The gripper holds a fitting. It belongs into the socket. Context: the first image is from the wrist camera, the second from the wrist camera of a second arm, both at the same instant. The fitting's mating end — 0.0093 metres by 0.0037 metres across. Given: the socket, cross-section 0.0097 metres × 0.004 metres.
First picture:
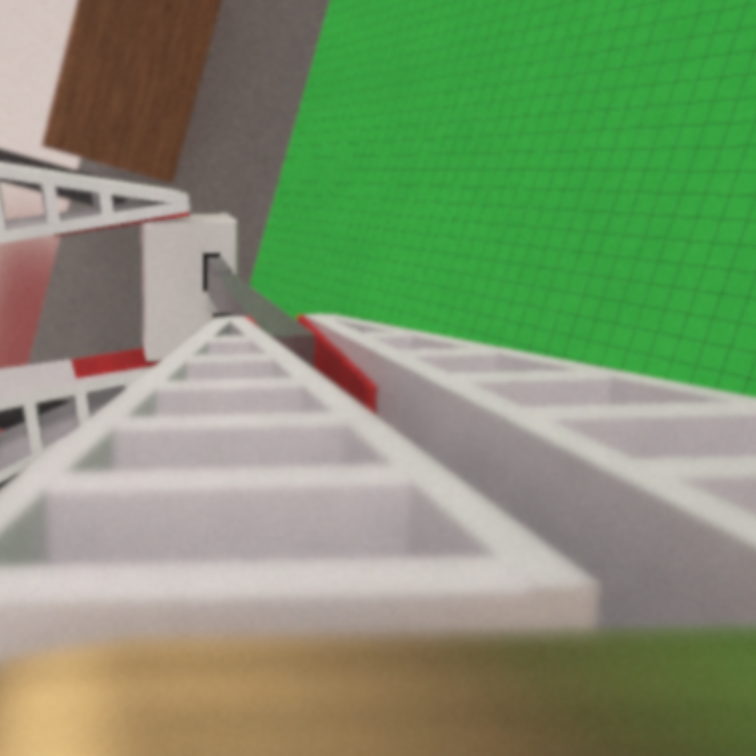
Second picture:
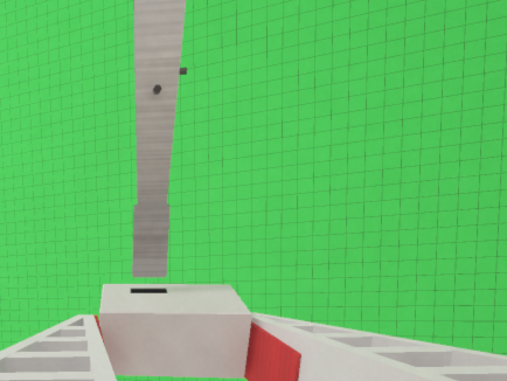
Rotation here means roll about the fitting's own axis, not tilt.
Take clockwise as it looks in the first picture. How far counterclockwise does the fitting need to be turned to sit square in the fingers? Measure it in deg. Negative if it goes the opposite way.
0
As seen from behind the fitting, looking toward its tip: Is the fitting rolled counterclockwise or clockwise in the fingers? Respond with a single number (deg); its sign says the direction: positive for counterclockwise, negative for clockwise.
0
